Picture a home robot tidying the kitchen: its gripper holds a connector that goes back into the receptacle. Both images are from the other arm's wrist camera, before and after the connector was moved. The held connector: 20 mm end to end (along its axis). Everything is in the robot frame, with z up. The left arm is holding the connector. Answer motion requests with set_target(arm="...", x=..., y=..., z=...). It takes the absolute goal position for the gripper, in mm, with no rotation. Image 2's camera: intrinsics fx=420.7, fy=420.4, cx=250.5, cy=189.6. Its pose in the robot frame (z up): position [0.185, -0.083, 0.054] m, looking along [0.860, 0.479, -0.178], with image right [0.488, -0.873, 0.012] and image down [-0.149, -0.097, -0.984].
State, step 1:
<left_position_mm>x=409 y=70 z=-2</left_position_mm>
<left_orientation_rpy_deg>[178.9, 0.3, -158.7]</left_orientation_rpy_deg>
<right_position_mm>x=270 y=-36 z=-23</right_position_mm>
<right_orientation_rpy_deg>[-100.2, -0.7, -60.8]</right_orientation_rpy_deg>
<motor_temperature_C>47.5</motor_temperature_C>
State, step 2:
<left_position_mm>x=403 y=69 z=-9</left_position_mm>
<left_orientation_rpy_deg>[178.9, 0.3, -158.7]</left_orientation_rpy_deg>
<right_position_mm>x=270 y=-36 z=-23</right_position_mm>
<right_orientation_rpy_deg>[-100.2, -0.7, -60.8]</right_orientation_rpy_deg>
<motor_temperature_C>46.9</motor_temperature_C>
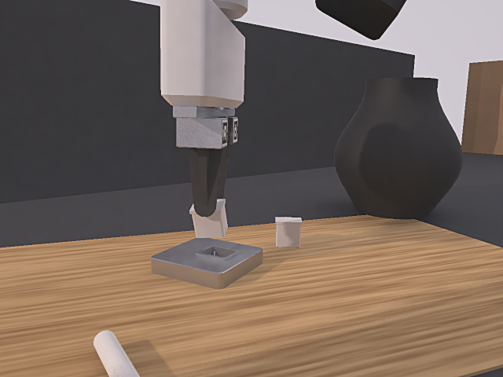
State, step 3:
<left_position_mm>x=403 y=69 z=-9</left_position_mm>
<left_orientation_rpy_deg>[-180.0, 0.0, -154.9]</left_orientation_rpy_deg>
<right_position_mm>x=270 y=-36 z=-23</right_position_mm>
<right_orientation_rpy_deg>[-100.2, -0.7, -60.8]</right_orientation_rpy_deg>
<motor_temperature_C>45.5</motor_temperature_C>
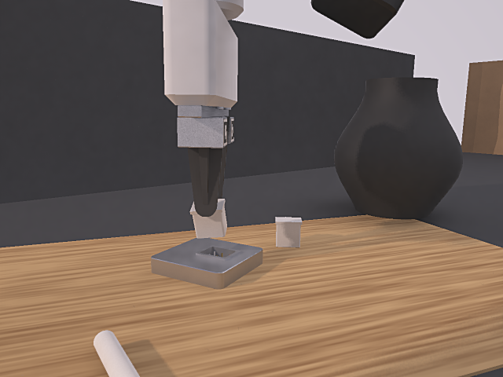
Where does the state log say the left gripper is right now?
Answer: x=403 y=69 z=-9
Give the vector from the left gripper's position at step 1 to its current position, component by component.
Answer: x=-6 y=-1 z=-7
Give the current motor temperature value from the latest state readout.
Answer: 45.5 C
